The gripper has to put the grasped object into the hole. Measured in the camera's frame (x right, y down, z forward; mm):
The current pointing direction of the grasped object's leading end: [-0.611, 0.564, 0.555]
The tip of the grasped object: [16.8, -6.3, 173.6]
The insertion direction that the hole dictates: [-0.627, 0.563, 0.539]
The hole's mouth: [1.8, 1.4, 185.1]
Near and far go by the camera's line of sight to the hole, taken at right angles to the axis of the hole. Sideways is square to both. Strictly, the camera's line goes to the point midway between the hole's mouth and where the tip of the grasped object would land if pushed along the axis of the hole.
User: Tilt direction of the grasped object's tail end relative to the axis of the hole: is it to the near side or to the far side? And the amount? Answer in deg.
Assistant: Near side, 1°

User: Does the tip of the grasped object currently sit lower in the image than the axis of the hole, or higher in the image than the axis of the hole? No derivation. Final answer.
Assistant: Lower

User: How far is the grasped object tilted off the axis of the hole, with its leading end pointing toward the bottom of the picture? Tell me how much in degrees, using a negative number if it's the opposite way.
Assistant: +1
